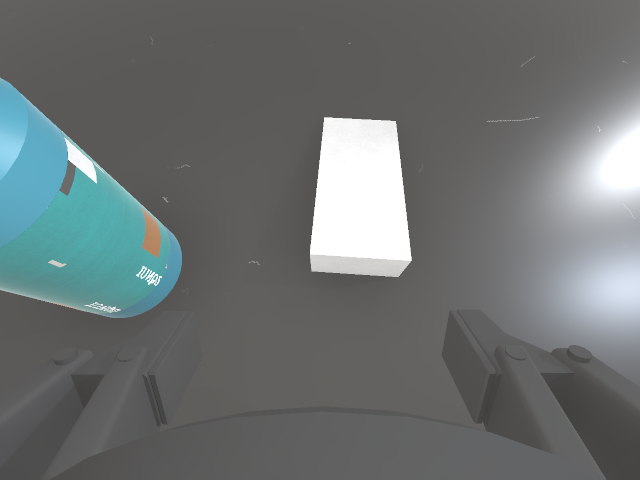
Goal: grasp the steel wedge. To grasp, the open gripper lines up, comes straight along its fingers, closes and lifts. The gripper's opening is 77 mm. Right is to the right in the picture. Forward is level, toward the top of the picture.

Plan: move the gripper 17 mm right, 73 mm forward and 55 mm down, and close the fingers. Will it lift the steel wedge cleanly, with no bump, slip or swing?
Yes.

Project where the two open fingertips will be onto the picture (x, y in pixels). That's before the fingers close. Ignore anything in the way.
(282, 209) and (420, 208)

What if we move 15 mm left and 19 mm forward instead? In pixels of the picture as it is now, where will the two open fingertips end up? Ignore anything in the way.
(160, 275) and (390, 274)

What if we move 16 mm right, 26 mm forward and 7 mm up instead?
(250, 249) and (490, 247)
